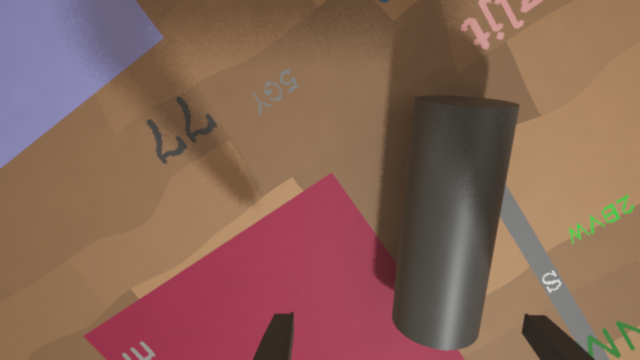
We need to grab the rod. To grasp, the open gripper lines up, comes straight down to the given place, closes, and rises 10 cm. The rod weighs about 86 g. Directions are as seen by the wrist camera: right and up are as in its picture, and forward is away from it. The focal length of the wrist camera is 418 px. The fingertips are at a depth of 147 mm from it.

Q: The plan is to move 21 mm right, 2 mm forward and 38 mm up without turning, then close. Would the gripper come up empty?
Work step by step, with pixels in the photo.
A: Open fingertips: (354, 212) and (580, 212)
Their height above the table: 33 mm
Way in: clear.
The fingers overlap it by 4 mm from their tips.
They meet a corner or a slope.
That's too steep for friction to hold.
Answer: Yes

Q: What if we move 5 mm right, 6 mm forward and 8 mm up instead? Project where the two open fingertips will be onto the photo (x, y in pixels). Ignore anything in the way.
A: (308, 292) and (528, 294)

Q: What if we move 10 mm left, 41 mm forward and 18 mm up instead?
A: (276, 249) and (454, 250)

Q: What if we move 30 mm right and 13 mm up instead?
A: (380, 284) and (609, 286)
